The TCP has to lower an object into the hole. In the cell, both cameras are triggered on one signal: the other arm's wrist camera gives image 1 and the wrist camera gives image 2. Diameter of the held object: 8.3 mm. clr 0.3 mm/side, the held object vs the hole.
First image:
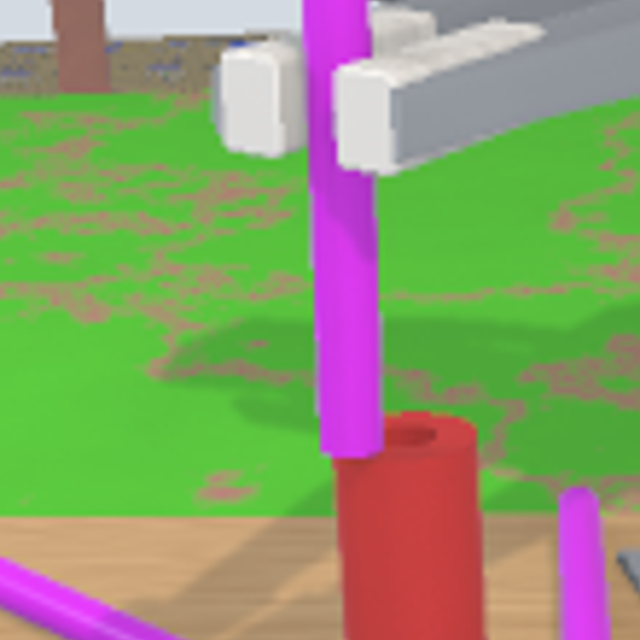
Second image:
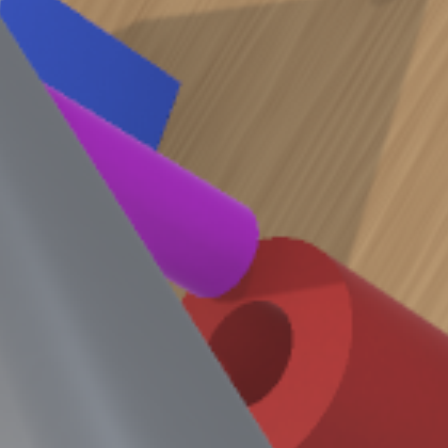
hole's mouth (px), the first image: (404, 435)
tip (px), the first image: (351, 446)
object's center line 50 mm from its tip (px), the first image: (338, 70)
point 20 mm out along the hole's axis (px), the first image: (396, 292)
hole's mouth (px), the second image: (246, 354)
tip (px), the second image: (219, 250)
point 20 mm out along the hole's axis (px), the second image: (50, 230)
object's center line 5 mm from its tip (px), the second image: (173, 222)
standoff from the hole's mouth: 1.1 mm
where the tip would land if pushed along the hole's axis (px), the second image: (229, 256)
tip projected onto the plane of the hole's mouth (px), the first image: (352, 455)

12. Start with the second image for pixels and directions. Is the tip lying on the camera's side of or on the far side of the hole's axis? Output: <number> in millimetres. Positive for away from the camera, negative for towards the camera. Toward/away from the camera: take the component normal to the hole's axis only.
+7.5

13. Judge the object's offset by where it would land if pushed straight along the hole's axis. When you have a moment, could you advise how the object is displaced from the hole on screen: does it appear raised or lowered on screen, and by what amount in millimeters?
Raised, 5.8 mm

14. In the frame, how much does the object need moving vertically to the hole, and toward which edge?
5.8 mm, toward the bottom edge
